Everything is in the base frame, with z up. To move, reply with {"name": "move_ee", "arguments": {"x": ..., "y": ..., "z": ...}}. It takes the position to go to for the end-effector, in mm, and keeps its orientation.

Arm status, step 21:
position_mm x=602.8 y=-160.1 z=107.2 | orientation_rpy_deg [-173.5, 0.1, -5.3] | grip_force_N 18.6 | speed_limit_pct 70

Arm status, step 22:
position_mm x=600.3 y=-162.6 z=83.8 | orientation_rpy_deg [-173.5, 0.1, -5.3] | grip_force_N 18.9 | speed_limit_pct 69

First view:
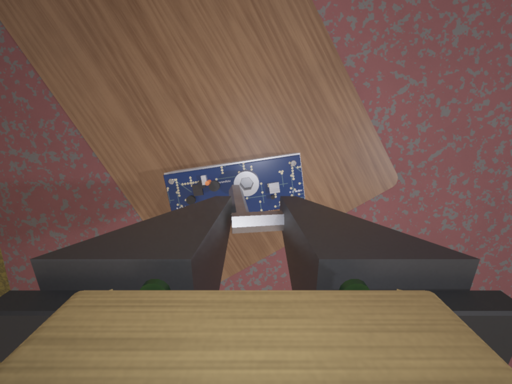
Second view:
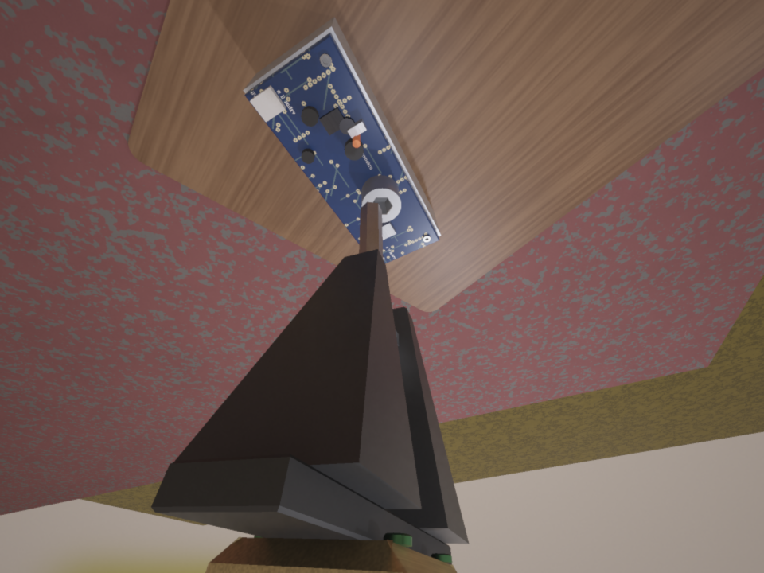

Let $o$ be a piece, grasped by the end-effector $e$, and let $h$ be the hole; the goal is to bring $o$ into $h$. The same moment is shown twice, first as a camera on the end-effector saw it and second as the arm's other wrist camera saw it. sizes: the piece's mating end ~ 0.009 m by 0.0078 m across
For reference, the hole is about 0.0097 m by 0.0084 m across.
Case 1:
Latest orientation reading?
[-173.5, 0.1, -5.3]
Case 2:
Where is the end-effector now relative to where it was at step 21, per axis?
x=-2.5 y=-2.5 z=-23.4
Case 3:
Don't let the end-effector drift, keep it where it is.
{"name": "move_ee", "arguments": {"x": 600.3, "y": -162.6, "z": 83.8}}
